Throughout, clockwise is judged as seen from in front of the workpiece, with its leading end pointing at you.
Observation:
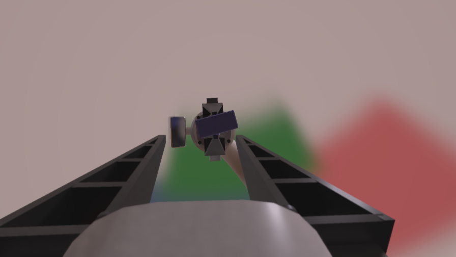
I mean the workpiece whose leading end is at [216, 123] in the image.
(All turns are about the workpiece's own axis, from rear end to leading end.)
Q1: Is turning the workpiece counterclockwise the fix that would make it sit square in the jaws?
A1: no
